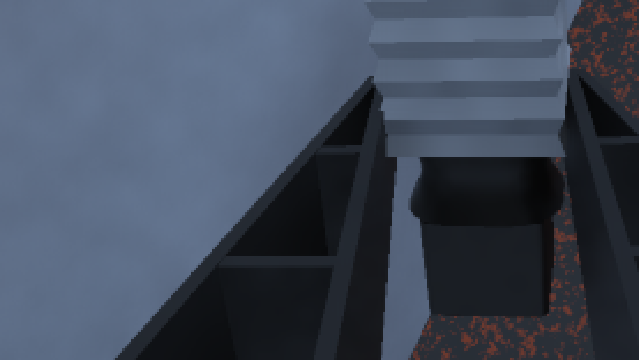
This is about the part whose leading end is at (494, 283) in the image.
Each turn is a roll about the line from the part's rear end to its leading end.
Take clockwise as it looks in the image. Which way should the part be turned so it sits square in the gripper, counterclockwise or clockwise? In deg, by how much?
Counterclockwise, 7°
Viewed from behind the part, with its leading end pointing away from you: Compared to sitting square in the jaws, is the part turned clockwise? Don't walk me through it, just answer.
Yes
